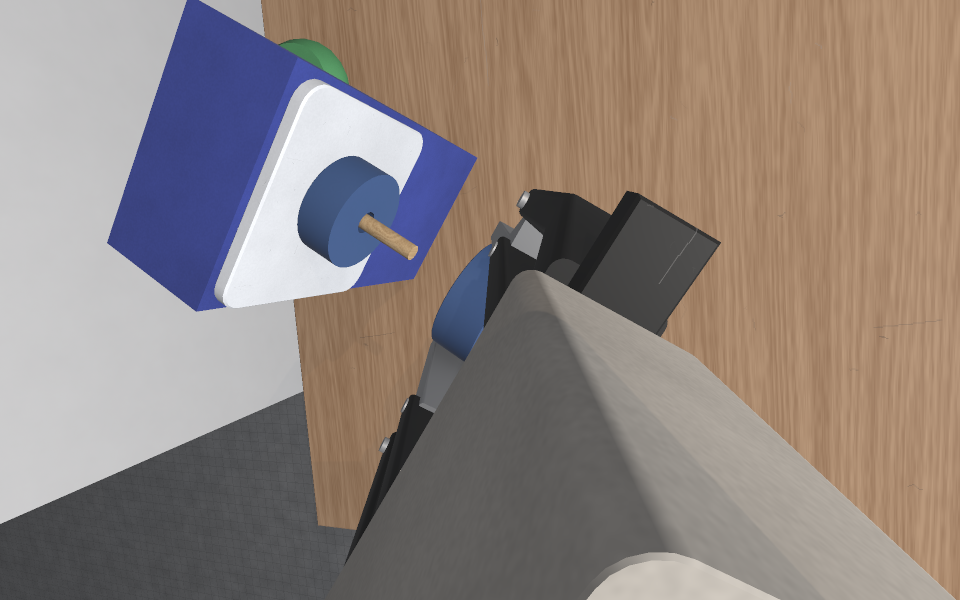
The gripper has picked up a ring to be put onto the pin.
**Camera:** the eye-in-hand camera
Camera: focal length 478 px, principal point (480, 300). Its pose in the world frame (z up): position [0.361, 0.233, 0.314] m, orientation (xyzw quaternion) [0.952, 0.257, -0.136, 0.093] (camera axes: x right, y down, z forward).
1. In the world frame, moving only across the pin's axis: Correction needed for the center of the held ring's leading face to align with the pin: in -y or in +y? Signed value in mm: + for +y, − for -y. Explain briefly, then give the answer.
Move down in the image ≈ -1.7 mm, along [-0.02, -0.97, 0.26]
Move away from the camera ≈ 6.7 mm, along [-0.01, -0.26, -0.97]
y: -1.7 × -0.97 + 6.7 × -0.26 = -0.1 mm
Answer: -0.1
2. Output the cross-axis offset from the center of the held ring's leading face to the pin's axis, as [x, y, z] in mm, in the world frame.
[0.0, -0.1, -6.9]
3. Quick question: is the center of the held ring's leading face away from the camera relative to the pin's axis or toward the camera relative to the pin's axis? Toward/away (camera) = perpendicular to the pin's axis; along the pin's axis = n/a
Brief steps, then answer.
Leading end at (466, 292), pin at (413, 253)
Gap along the axis ≈ 29.0 mm
Pushed straight on, it lands at (405, 253)
Its miss has a component of 6.4 px toward the camera
Scale that way ≈ 0.96 px/mm
Offset = 6.4 / 0.96 = 6.7 mm
Answer: Toward
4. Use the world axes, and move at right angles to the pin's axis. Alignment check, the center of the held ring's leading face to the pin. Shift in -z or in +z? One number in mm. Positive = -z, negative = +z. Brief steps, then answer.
Move down in the image ≈ -1.7 mm, along [-0.02, -0.97, 0.26]
Move away from the camera ≈ 6.7 mm, along [-0.01, -0.26, -0.97]
z: -1.7 × 0.26 + 6.7 × -0.97 = -6.9 mm
Answer: +6.9
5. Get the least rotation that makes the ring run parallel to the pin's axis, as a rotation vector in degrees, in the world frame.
[0, 0, 0]
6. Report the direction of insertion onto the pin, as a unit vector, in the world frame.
[-1.00, 0.02, 0.00]
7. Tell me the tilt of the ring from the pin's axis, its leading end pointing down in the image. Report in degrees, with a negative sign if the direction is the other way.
0
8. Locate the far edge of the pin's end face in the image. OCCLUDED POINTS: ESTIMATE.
(415, 254)
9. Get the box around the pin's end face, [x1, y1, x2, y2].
[407, 246, 418, 260]
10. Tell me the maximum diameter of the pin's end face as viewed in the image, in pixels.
16
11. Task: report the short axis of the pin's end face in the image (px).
6
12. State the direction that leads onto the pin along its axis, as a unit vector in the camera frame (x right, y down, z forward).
[-0.82, -0.53, 0.21]
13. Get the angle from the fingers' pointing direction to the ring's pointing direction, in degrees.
69
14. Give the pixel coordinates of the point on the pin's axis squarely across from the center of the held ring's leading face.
(471, 291)
